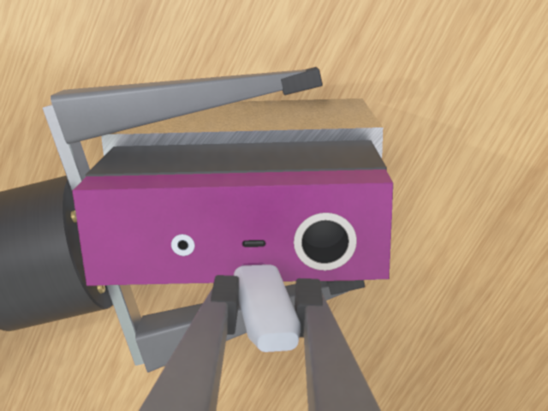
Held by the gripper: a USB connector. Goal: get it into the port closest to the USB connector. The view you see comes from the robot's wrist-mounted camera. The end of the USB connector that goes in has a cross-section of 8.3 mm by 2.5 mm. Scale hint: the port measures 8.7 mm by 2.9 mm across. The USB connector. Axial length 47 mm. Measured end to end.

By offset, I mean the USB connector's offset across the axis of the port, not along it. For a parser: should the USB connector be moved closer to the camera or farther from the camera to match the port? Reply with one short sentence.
It should be moved closer to the camera.
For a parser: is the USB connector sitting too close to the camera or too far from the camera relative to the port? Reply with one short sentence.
It is too far from the camera.
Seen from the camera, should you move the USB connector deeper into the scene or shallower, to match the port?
Shallower
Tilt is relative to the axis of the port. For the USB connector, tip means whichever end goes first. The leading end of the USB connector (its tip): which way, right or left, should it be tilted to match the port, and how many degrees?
Right, 10°
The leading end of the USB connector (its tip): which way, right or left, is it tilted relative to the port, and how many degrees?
Left, 10°
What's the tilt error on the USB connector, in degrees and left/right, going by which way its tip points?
10° left
